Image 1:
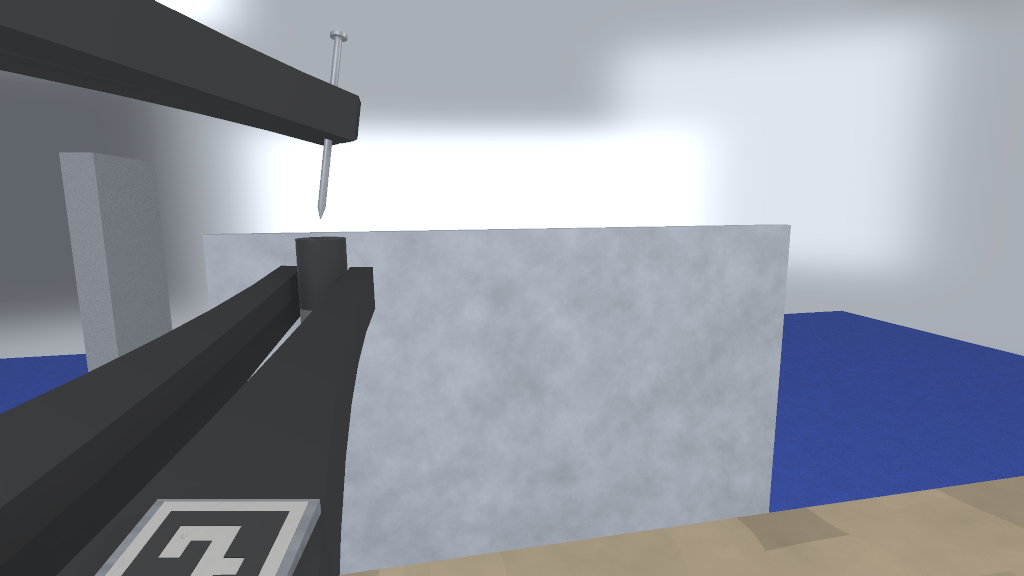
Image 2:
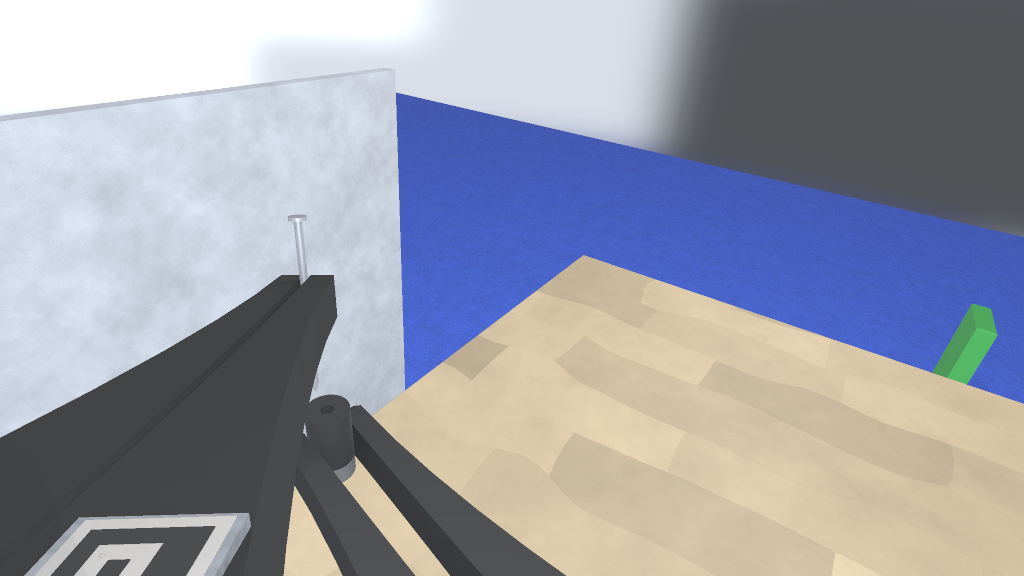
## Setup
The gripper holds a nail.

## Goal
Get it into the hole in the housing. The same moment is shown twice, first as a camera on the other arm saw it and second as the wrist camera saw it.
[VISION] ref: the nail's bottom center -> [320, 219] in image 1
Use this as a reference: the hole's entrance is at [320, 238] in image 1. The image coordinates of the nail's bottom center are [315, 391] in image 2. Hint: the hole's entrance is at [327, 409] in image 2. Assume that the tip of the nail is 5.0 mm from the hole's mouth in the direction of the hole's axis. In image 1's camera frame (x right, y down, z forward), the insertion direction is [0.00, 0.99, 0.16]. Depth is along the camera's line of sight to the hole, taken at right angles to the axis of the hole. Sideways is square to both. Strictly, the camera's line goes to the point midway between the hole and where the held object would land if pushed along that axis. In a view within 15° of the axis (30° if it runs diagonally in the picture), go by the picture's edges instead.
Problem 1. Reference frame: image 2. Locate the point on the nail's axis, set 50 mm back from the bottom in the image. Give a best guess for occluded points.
[297, 221]
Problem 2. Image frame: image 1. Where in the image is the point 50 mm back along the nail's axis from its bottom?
[338, 39]
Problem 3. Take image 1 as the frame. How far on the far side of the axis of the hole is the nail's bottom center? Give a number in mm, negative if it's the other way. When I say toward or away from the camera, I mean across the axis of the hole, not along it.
4
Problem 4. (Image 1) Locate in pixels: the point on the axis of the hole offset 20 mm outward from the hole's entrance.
[316, 162]
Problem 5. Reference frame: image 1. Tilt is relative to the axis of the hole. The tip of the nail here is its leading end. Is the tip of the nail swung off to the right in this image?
No.
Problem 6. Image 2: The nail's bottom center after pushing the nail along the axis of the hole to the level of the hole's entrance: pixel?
[317, 404]
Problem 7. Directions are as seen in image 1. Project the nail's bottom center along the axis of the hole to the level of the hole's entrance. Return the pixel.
[321, 237]
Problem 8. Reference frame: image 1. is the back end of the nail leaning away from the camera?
yes
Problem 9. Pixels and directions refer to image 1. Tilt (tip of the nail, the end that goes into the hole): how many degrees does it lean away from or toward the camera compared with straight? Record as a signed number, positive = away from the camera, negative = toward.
-8°
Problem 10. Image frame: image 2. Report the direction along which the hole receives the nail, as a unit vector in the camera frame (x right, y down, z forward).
[-0.07, 0.86, 0.50]
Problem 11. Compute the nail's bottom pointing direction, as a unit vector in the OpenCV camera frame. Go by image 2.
[-0.02, 0.95, 0.32]
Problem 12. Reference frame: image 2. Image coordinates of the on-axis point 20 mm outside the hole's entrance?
[320, 354]
